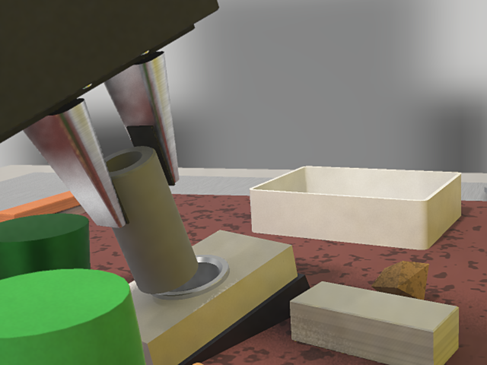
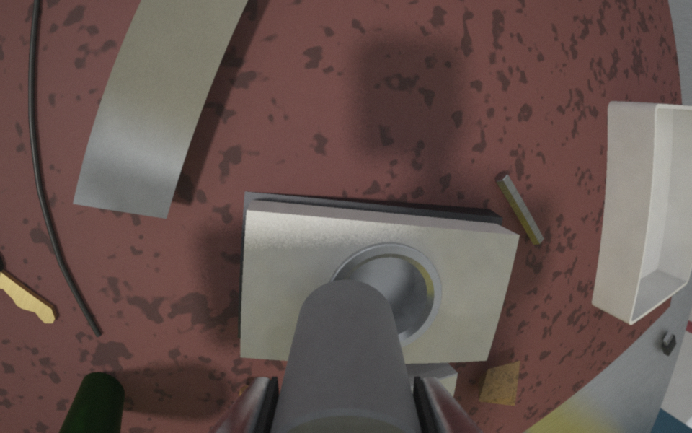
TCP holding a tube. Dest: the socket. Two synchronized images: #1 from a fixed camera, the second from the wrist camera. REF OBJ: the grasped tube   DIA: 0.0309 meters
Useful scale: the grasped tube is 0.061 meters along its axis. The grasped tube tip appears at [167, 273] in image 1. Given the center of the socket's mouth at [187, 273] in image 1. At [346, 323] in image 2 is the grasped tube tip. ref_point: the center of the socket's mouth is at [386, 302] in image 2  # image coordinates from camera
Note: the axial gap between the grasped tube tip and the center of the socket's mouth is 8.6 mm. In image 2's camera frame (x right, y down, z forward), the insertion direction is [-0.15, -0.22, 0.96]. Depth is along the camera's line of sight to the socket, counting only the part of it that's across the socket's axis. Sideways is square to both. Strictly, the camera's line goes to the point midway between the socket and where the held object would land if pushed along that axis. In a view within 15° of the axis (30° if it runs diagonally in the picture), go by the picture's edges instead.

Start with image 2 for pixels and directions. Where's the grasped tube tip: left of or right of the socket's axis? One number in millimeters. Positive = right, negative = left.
-15

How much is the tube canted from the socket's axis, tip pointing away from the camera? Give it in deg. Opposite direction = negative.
4

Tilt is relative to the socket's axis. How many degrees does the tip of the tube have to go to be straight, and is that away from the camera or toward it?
4°, toward the camera

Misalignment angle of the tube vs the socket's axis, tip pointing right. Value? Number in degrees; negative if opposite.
8

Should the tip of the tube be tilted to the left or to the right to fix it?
The tip should be tilted to the left.

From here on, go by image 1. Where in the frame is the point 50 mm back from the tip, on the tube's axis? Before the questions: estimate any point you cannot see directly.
[130, 183]

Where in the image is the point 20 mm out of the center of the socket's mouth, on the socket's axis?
[178, 237]

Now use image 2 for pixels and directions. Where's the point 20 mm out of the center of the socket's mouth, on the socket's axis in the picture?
[401, 329]

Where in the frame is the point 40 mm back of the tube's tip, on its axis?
[346, 401]

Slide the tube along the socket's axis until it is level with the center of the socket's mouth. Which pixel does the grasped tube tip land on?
[342, 312]

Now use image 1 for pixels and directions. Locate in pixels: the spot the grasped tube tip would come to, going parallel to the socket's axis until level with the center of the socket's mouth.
[171, 289]

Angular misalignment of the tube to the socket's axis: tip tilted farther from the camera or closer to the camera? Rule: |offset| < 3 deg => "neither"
farther

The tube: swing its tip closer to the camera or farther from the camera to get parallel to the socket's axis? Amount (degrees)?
closer, 5 deg
